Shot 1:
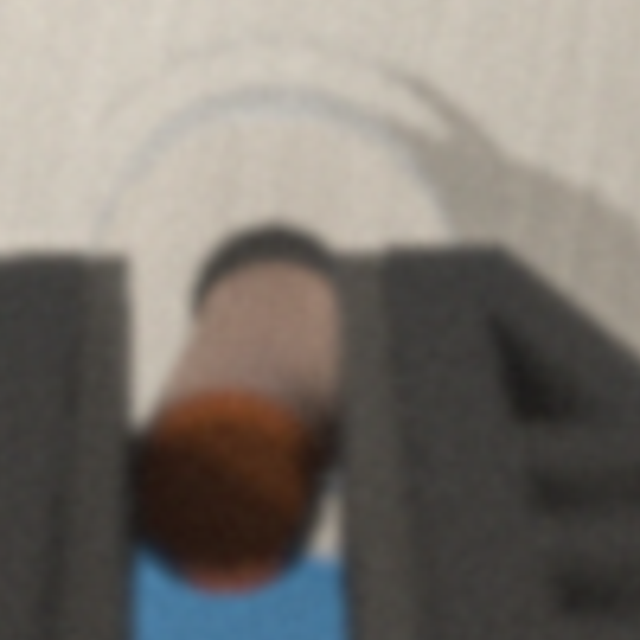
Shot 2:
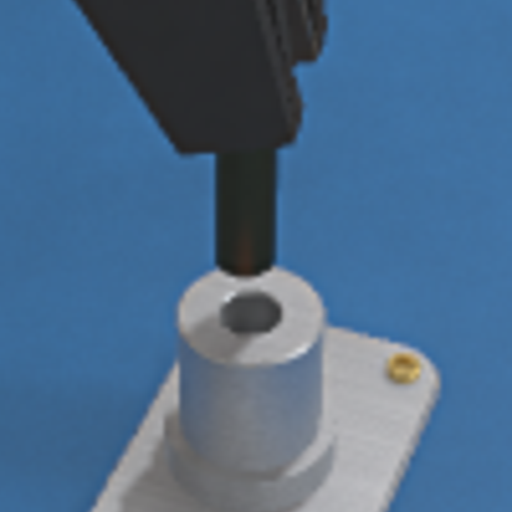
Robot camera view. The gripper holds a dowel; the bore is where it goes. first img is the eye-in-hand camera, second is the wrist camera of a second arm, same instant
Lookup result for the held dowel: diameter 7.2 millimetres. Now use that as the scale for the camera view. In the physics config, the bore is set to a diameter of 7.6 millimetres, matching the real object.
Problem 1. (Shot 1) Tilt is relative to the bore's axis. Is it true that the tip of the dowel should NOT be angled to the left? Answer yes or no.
no
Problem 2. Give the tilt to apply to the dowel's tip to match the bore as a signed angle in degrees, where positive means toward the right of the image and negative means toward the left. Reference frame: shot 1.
-2.9°
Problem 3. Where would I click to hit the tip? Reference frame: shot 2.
(244, 264)
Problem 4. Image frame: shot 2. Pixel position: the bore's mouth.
(250, 312)
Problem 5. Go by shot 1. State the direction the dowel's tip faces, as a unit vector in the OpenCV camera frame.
[0.06, 0.01, 1.00]
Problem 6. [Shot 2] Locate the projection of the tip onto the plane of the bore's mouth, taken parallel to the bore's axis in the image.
(245, 311)
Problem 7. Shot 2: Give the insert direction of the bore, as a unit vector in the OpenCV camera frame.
[0.02, 0.66, 0.75]
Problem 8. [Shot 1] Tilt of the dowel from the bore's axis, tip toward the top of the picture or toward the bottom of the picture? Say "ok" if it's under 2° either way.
ok
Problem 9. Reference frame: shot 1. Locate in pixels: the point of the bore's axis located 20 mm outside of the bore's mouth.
(276, 368)
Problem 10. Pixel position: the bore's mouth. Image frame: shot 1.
(274, 307)
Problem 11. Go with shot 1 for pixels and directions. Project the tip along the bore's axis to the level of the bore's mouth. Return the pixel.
(274, 322)
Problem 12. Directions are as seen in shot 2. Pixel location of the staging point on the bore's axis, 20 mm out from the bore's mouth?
(250, 183)
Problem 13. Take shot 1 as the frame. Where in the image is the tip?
(275, 344)
